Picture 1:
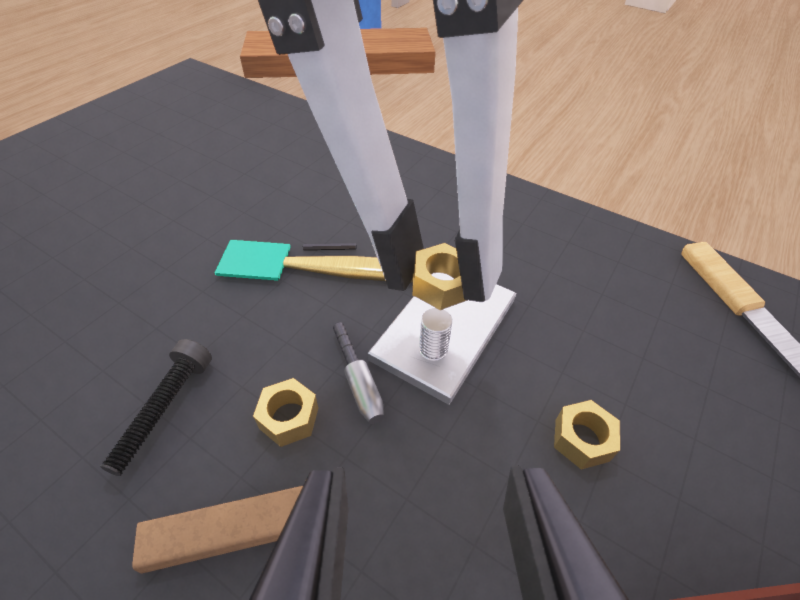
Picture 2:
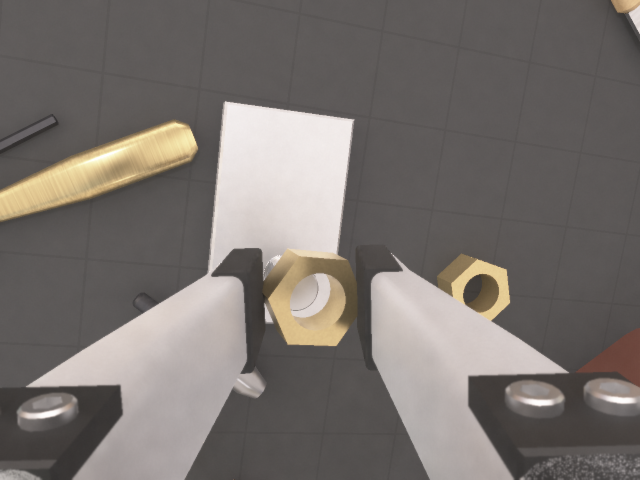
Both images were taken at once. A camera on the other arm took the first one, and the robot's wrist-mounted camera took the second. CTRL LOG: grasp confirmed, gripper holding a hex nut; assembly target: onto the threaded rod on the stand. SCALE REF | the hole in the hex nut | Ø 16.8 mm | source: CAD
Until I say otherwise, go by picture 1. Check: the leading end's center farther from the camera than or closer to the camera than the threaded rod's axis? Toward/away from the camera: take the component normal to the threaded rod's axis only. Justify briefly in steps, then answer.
Picture 1: leading end at (440, 286), threaded rod at (436, 319)
Picture 2: leading end at (304, 291), threaded rod at (297, 289)
Let g be the gap along the axis, d the offset away from picture 1's camera, and s the offset to the right in picture 1
s ≈ -0.3 mm
In picture 1 it looks 15.4 mm out along the axis: 0.62 g + 0.78 d = 15.4
In picture 2 it looks 1.9 mm out along the axis: 0.32 g - 0.87 d + 0.36 s = 1.9
Solving: g = 19.0 mm, d = 4.7 mm
So: Farther

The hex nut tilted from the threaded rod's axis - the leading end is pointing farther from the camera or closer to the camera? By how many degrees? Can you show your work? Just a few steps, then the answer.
Leading end at (440, 286)
10 mm back along its center line: (443, 271)
If it were straight, that would be at (442, 271)
The difference has a component of 0.1 px closer to the camera
At about 1.59 px/mm, that's 0.1 / 1.59 = 0.1 mm
Its tail end leans asin(0.1 / 10) = 1° that way, so its leading end points farther from the camera
So: 1° farther

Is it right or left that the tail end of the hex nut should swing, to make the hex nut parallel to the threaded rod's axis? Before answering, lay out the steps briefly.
Leading end at (440, 286)
10 mm back along its center line: (443, 271)
If it were straight, that would be at (442, 271)
The difference has a component of 1.3 px right
At about 2.23 px/mm, that's 1.3 / 2.23 = 0.6 mm
Its tail end leans asin(0.6 / 10) = 3° that way, so its leading end points left
So: Left
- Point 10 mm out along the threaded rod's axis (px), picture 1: (438, 306)
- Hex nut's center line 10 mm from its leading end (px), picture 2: (314, 299)
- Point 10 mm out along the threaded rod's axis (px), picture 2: (303, 297)
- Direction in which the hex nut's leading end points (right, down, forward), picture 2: [-0.30, -0.14, 0.94]
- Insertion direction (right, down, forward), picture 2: [-0.25, -0.15, 0.96]
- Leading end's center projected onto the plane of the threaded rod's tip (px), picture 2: (292, 277)
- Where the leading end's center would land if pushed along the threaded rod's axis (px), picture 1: (437, 311)

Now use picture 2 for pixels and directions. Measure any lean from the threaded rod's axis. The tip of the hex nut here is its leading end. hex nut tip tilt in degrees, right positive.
-3

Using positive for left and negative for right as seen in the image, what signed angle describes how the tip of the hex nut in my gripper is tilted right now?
3°
